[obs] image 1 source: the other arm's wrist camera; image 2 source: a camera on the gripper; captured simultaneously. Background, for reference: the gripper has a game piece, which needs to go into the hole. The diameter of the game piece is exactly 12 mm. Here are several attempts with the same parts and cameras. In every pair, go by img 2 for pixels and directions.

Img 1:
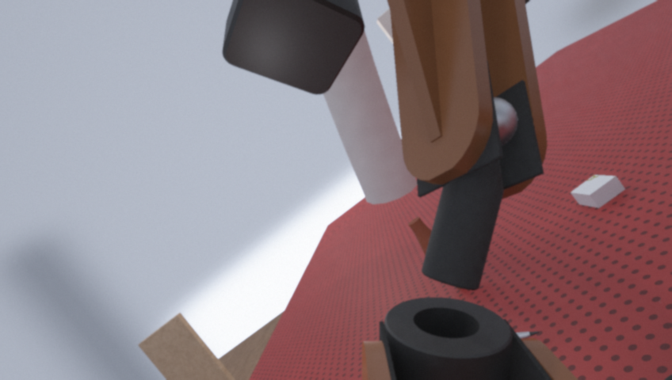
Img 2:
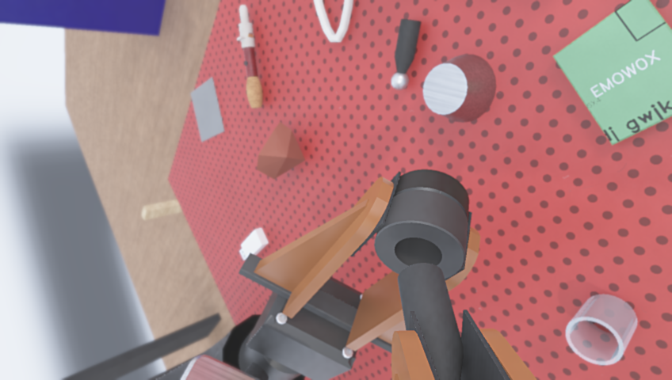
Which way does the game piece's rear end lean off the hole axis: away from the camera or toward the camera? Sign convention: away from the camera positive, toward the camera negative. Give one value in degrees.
-1

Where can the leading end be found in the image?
(419, 275)

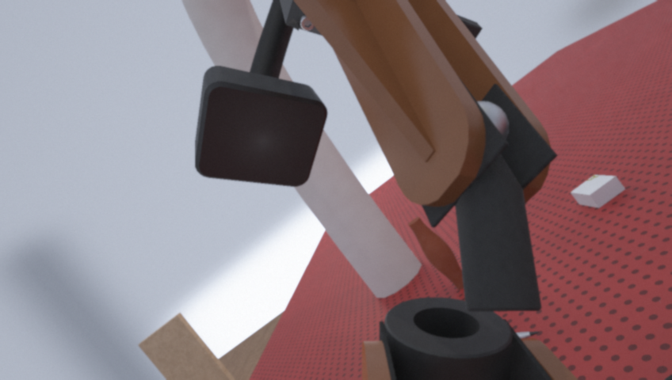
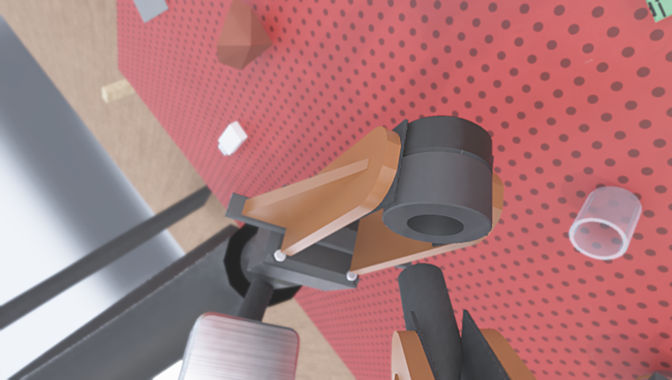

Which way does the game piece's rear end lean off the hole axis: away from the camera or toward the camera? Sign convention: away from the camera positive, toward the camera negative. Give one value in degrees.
-22

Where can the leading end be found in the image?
(419, 275)

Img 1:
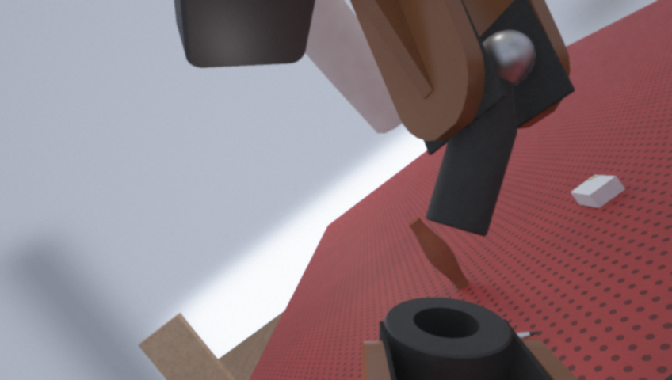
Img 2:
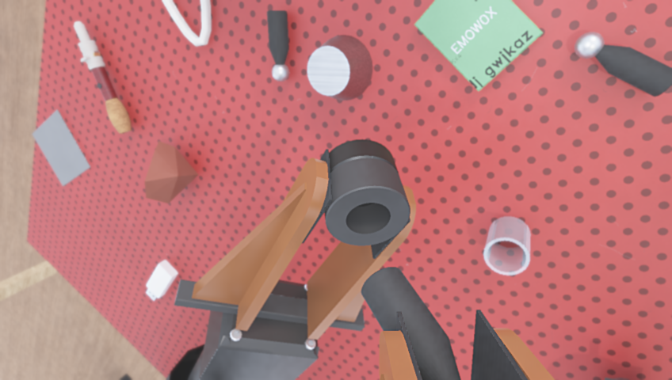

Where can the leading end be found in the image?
(380, 281)

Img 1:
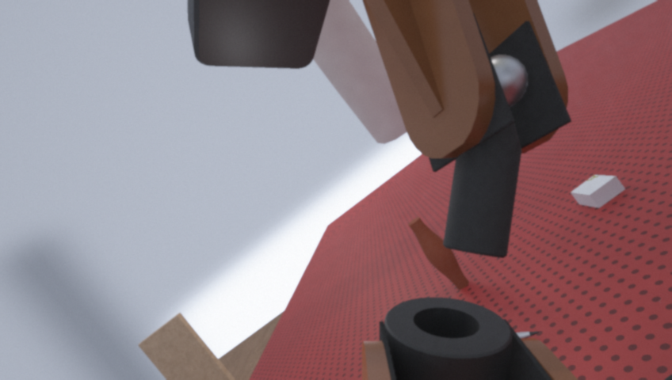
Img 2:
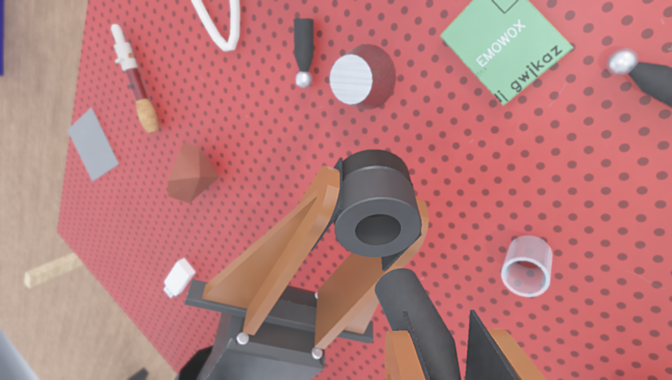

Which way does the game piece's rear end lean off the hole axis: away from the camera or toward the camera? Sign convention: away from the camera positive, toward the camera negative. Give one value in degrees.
-3

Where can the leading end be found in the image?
(395, 283)

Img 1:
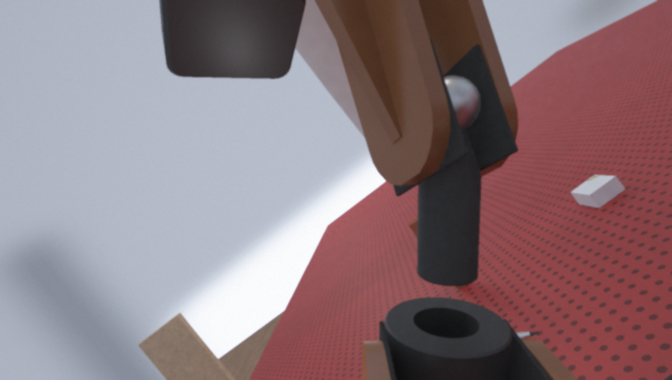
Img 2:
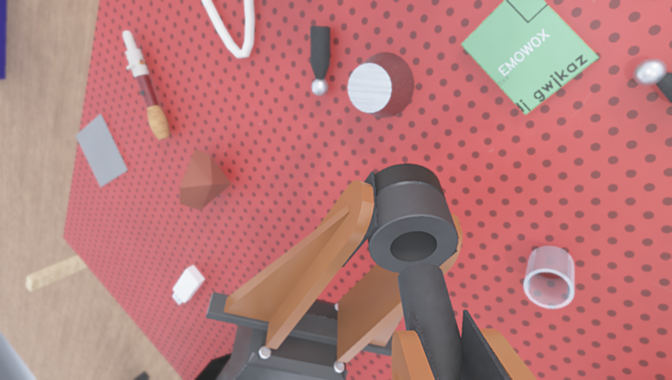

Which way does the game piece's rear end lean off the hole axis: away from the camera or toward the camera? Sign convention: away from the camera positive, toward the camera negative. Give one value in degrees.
0

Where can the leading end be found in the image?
(419, 275)
